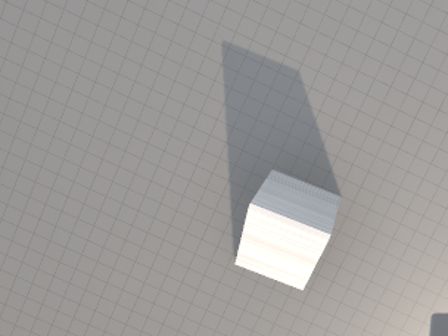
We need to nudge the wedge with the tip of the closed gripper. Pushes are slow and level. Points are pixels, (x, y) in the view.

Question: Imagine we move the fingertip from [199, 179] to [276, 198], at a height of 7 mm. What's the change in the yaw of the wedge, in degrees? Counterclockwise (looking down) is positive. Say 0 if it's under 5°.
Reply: -12
